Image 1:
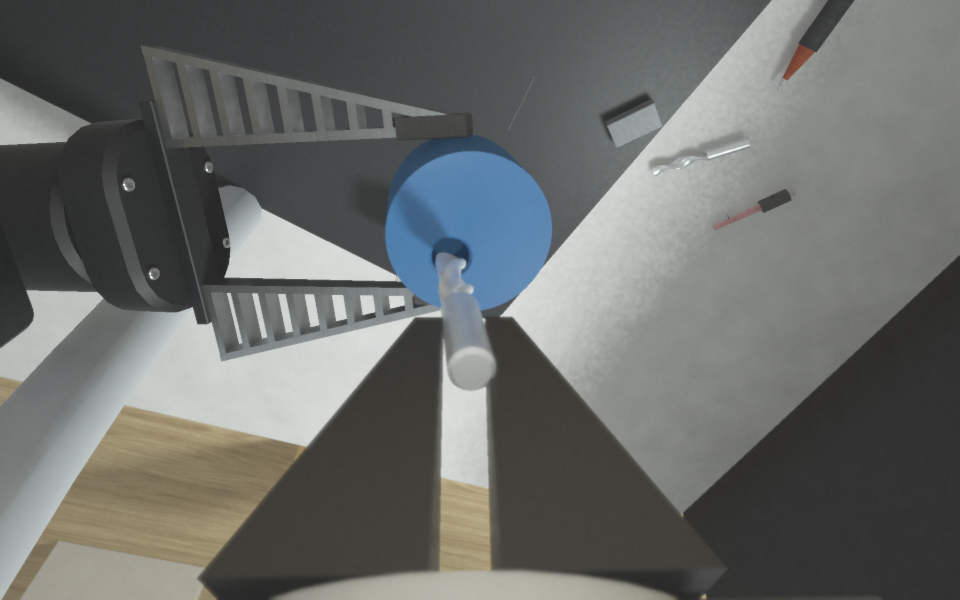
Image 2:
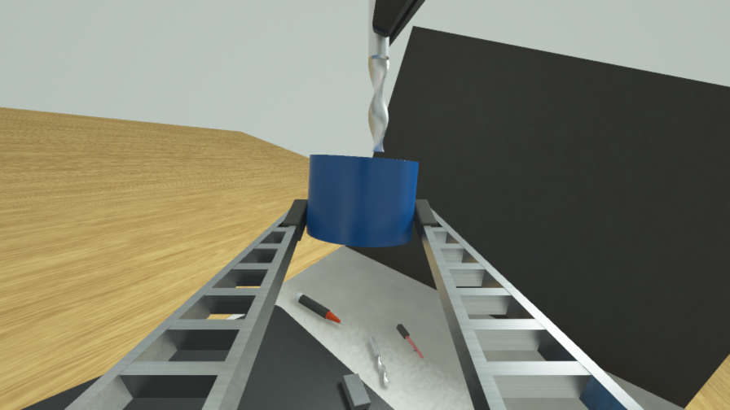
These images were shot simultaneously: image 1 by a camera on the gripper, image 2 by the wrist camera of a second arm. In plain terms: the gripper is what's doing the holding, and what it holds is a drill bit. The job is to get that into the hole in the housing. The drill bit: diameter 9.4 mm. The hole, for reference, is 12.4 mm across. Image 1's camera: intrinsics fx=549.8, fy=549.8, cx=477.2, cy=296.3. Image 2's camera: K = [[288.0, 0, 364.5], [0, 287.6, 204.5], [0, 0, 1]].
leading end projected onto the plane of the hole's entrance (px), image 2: (377, 159)
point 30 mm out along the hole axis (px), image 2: (382, 93)
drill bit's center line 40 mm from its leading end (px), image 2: (378, 61)
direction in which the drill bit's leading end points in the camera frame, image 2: [0.00, 0.99, 0.14]

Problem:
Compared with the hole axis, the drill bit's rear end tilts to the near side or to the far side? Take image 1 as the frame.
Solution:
near side

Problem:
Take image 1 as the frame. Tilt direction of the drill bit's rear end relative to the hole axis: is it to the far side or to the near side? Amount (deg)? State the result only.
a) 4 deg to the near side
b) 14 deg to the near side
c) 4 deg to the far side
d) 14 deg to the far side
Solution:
a
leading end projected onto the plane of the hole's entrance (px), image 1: (449, 256)
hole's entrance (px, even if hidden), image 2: (377, 159)
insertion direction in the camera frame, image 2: [-0.07, 0.99, 0.12]

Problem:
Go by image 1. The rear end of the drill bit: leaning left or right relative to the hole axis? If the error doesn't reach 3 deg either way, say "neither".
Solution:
neither
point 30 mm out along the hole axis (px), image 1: (459, 295)
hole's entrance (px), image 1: (450, 257)
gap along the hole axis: 3.8 mm
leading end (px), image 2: (378, 151)
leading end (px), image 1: (450, 261)

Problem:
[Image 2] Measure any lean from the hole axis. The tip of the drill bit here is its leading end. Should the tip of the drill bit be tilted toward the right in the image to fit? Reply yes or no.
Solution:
no

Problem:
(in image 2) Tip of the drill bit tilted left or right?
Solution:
Right
